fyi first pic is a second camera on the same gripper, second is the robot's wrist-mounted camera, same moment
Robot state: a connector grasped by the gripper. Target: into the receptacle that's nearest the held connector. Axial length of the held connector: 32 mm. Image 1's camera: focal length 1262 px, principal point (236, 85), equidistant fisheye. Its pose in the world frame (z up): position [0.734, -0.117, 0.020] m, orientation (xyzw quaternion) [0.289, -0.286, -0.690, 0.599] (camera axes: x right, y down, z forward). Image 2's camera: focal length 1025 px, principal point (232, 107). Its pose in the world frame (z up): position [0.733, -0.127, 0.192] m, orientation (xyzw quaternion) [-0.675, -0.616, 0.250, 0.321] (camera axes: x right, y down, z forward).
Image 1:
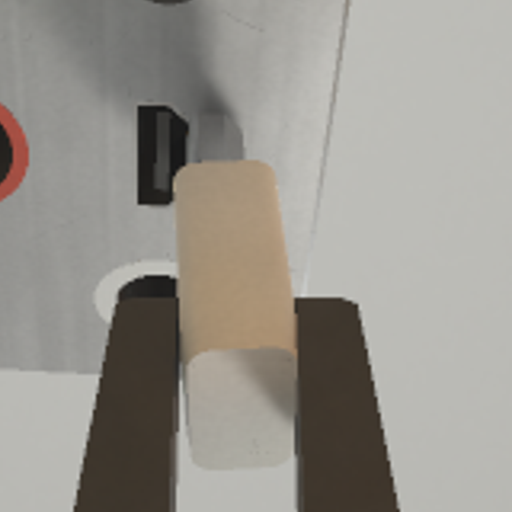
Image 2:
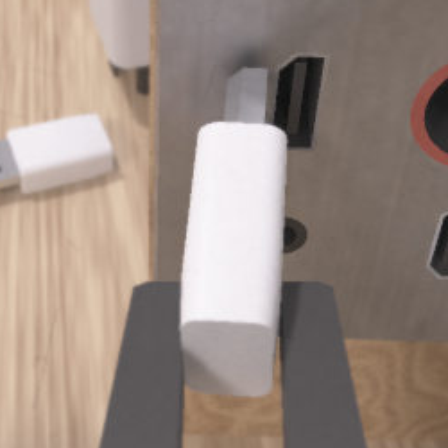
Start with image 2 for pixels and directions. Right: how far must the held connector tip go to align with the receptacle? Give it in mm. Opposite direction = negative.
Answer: 5.8
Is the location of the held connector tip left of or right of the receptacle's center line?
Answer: Left
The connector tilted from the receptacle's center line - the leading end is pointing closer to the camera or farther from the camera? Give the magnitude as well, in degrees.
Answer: 7° closer
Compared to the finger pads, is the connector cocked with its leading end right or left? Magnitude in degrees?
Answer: 4° right
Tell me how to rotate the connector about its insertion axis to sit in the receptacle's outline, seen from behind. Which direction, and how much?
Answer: Clockwise, 3 degrees
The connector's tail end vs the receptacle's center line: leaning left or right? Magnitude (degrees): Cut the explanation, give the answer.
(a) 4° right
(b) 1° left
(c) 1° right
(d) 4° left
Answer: d
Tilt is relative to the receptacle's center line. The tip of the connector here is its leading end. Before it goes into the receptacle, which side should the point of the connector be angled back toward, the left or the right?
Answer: It should be angled back toward the left.
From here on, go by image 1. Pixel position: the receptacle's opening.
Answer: (162, 157)
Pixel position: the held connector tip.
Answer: (219, 167)
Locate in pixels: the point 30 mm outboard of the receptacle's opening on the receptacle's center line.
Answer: (148, 404)
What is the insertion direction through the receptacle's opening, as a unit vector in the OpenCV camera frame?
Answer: [0.00, -0.67, 0.74]
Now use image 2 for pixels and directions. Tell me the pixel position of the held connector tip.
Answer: (247, 106)
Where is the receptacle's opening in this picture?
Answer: (296, 103)
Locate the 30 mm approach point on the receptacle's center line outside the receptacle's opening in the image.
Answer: (310, 310)
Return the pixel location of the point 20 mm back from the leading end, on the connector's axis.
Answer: (236, 251)
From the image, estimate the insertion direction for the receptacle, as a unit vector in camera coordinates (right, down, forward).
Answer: [0.00, -0.67, 0.74]
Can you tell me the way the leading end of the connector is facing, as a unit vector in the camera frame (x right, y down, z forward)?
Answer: [0.07, -0.76, 0.65]
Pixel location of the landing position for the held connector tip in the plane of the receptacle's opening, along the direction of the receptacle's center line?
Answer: (247, 101)
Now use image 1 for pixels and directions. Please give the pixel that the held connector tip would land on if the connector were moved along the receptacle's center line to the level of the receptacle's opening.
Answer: (219, 160)
